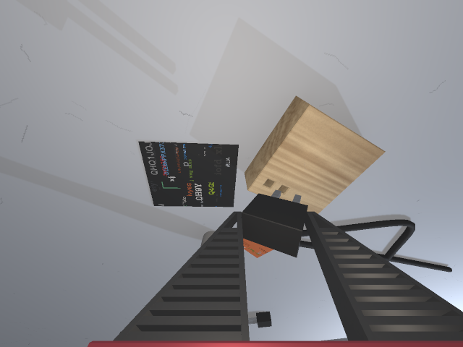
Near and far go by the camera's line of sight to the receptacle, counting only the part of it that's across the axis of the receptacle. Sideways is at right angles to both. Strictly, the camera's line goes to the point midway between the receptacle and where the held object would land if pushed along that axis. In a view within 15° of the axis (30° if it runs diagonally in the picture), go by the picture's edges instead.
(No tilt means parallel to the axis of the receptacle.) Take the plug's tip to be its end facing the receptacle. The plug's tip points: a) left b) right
b
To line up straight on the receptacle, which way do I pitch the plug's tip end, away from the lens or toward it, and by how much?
Toward the lens, 27°
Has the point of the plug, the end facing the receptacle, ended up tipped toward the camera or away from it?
Away from it
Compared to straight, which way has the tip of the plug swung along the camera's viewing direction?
Away from the camera
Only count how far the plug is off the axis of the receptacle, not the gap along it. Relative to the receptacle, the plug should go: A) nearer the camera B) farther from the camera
B
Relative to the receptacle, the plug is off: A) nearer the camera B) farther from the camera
A
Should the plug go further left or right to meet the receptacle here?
left
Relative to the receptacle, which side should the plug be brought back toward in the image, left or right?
Left
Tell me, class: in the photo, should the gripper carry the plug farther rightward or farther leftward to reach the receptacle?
It should carry it farther leftward.
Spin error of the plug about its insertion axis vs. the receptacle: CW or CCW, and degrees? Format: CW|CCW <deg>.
CCW 28
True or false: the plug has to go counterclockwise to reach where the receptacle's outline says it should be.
False.
